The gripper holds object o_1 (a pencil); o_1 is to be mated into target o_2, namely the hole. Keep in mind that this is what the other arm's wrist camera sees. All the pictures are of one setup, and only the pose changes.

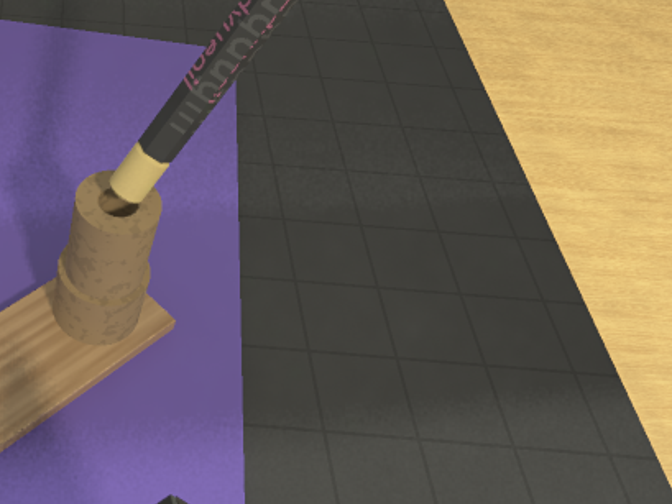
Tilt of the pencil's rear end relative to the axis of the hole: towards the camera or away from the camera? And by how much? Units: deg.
away, 18°

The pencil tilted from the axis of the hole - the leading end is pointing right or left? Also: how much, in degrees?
left, 22°

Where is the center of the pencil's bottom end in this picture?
(123, 192)

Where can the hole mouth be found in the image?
(118, 201)

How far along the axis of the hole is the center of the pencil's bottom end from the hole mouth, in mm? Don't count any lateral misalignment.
5 mm

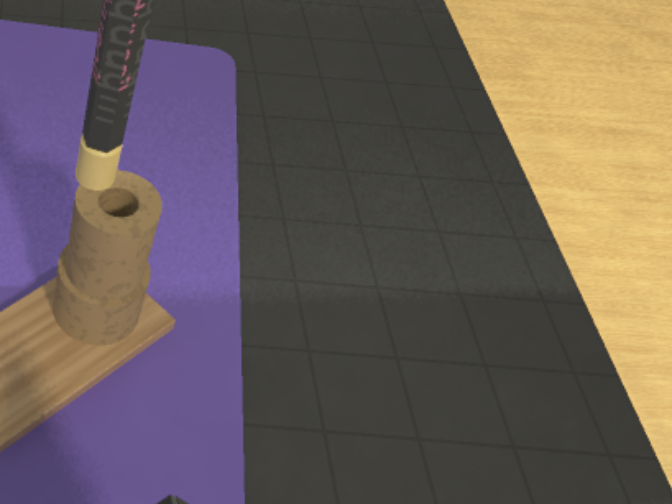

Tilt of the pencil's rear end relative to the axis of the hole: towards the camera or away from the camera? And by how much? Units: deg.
towards, 1°

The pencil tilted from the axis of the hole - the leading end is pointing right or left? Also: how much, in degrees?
left, 1°

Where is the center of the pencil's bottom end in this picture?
(94, 178)

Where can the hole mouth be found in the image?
(118, 201)

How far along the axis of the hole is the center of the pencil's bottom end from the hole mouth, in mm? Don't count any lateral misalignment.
11 mm

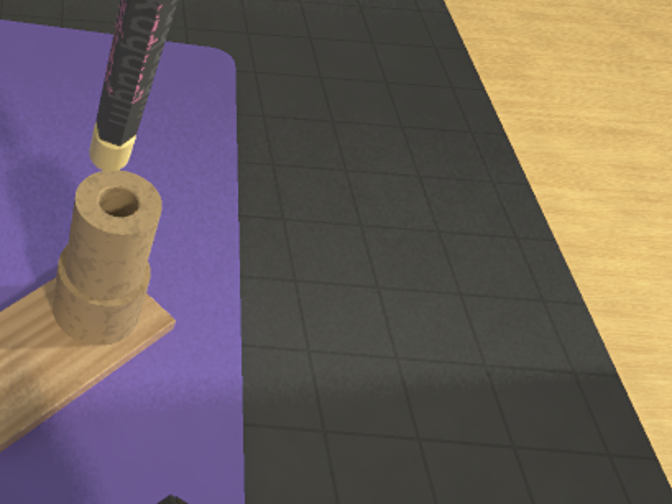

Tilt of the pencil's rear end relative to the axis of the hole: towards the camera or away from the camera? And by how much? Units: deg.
towards, 19°

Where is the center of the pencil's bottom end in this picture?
(109, 155)

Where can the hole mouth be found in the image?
(118, 201)

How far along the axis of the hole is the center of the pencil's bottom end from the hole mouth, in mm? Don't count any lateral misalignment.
16 mm

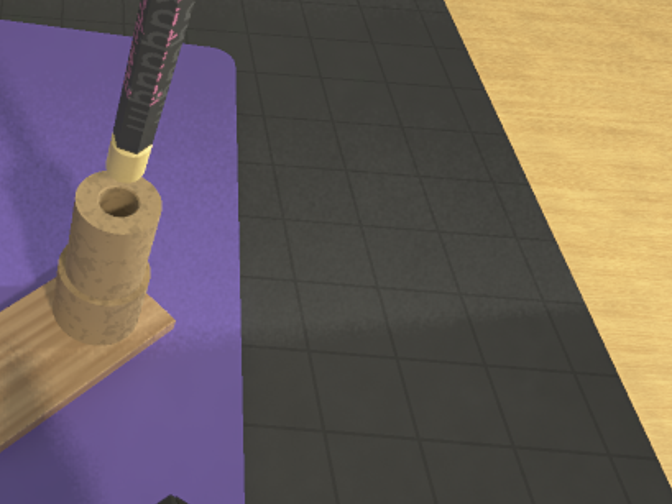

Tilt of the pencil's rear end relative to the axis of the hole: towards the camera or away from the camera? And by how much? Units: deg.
towards, 13°

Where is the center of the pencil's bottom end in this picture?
(124, 168)

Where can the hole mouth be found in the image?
(118, 201)

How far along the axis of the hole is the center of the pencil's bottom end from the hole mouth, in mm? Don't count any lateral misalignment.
11 mm

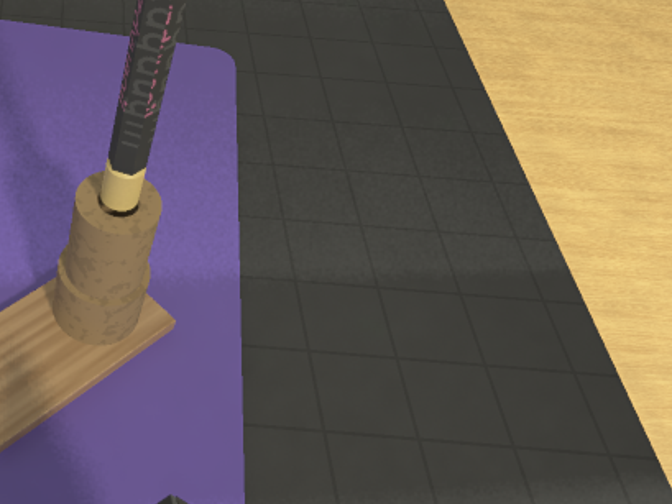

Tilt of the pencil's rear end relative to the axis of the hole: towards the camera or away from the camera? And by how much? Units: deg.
0°

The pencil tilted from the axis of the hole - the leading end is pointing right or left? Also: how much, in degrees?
0°

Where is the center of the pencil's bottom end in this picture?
(118, 199)

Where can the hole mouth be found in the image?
(118, 201)

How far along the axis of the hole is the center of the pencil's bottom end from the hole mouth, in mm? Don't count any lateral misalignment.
1 mm
